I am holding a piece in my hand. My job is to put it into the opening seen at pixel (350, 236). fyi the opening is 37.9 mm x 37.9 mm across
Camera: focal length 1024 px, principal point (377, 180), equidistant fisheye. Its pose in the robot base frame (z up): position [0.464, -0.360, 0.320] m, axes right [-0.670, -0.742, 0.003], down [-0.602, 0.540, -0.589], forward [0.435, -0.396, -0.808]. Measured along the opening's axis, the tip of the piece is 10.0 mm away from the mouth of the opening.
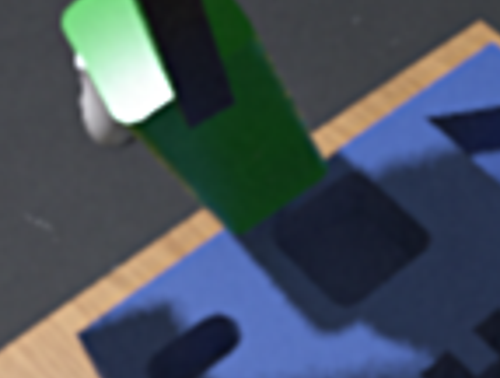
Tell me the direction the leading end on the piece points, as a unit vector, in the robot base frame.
[0.11, -0.30, -0.95]
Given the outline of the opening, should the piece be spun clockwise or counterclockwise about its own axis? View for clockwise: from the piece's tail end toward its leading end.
Counterclockwise
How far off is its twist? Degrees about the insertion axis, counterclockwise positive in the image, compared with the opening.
-9
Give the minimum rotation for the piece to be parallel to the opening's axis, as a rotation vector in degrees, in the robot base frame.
[17, 6, 0]
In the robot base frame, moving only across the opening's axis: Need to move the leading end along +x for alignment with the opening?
No
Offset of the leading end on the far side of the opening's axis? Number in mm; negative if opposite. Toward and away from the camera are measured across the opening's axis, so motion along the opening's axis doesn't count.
25.0
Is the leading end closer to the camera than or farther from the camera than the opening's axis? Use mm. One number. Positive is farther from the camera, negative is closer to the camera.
25.0
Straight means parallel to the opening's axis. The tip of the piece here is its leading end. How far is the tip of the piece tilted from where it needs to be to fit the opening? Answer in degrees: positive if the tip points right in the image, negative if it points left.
+11°
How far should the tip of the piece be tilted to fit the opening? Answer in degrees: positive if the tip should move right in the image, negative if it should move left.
-11°
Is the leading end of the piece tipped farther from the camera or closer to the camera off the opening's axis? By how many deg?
Farther, 15°
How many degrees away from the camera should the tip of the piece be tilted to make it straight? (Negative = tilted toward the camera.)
-15°
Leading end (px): (252, 159)
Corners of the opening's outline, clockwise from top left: (262, 232), (356, 165), (439, 240), (344, 314)
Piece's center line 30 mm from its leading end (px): (224, 122)
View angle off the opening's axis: 33°
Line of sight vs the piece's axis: 26°
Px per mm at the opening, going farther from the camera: 2.8
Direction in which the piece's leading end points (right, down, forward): [0.15, 0.33, 0.93]
